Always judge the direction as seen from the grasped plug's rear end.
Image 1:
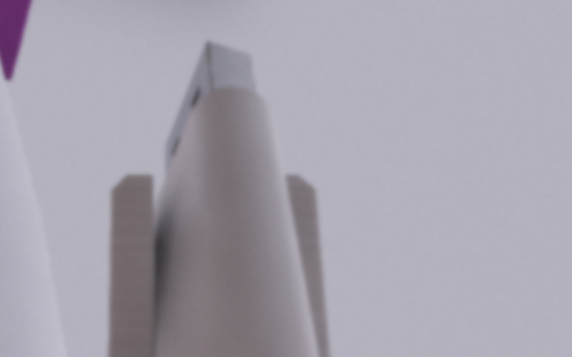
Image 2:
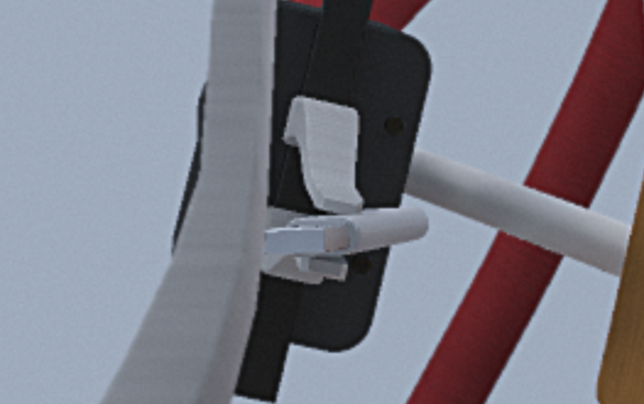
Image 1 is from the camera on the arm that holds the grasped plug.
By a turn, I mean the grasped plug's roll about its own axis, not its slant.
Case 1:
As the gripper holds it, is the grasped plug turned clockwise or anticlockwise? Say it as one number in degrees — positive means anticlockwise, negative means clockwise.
-19
